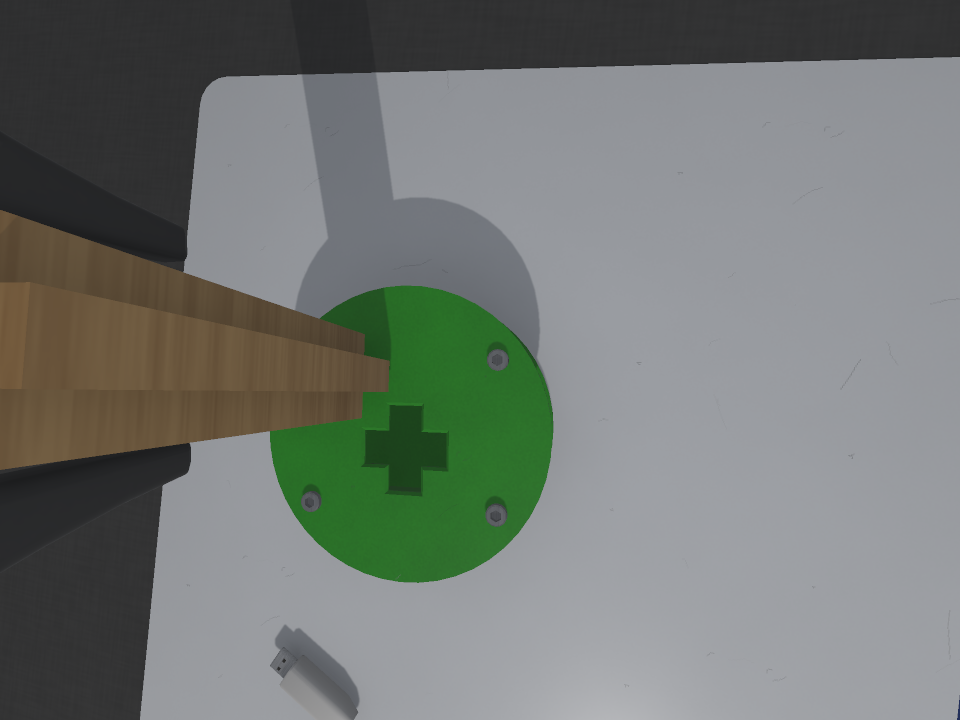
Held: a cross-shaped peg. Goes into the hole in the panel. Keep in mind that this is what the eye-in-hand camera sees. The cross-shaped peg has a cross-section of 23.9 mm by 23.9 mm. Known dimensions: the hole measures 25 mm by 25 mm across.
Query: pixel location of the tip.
[348, 375]
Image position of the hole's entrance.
[403, 448]
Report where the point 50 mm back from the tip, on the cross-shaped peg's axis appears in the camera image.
[226, 364]
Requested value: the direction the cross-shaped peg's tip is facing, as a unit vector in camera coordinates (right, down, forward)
[0.13, 0.06, 0.99]
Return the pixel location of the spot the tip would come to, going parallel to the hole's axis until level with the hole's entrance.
[356, 375]
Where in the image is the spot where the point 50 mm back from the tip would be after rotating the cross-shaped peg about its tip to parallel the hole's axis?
[212, 378]
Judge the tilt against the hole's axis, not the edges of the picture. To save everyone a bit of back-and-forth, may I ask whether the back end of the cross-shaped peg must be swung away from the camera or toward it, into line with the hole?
Away
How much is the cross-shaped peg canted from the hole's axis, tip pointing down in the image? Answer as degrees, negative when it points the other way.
2
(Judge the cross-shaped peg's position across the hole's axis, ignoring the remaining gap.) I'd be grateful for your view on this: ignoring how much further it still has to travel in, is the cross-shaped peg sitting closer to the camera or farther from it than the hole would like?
farther
